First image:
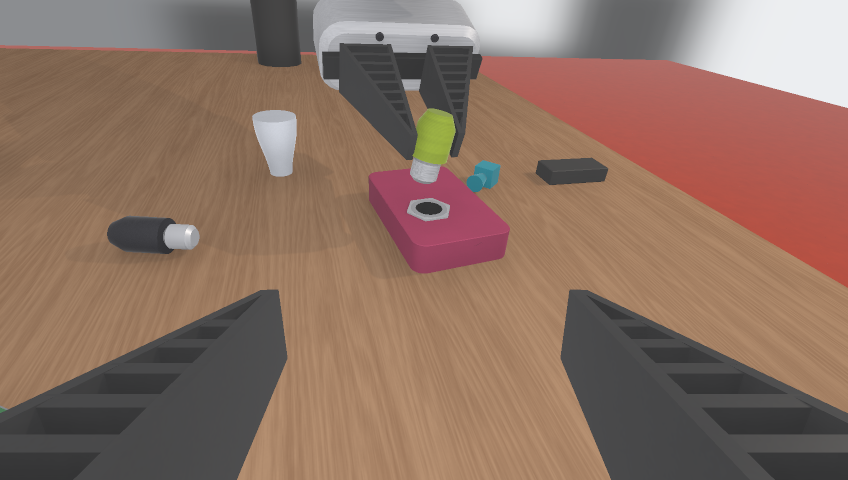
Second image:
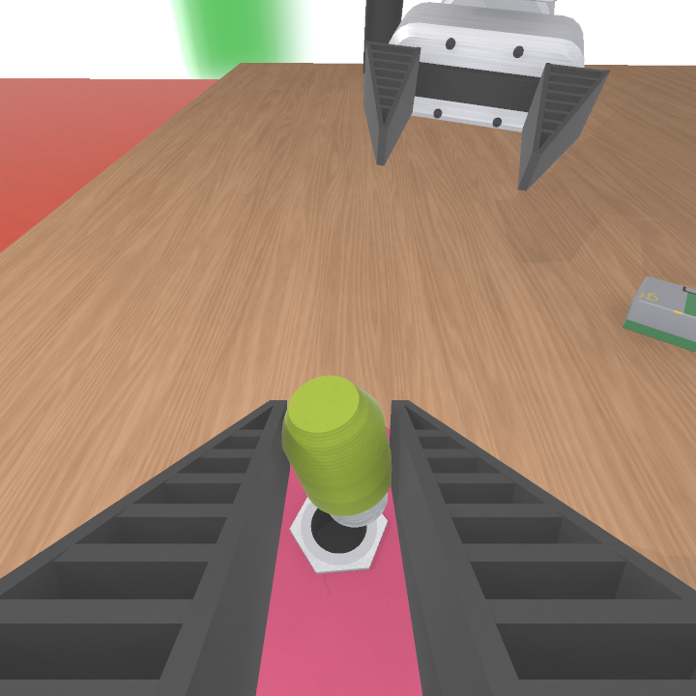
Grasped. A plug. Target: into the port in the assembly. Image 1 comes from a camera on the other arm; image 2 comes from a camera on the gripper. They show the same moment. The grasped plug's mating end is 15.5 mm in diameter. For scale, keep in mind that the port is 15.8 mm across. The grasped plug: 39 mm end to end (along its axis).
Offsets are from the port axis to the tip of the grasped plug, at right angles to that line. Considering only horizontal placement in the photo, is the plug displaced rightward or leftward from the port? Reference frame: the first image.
It's displaced leftward.

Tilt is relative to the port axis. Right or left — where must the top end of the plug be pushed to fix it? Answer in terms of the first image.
It must be pushed to the left.

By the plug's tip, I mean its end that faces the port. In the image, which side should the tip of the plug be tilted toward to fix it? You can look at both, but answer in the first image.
Right

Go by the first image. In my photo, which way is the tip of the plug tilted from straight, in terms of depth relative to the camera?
Toward the camera

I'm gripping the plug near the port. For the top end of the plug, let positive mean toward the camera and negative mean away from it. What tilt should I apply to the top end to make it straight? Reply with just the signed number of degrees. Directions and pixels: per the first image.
4.4
